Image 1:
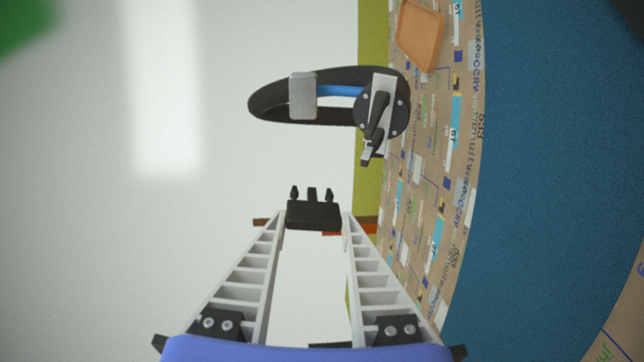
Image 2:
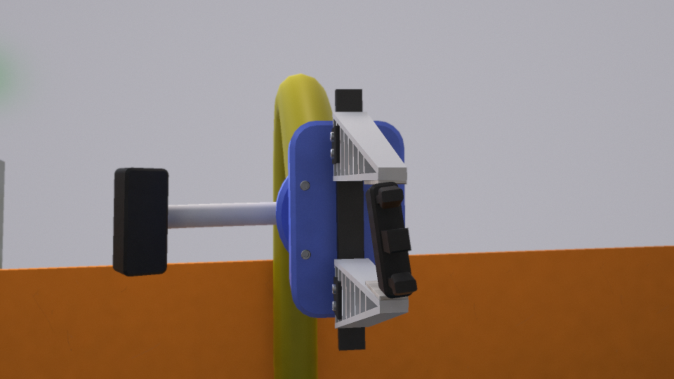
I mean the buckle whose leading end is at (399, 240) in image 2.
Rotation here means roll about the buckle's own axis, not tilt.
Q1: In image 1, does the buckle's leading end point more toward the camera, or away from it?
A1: away
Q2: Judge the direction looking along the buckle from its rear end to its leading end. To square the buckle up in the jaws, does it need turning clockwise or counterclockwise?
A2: counterclockwise
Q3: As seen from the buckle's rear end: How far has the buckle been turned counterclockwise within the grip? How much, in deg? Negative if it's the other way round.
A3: -7
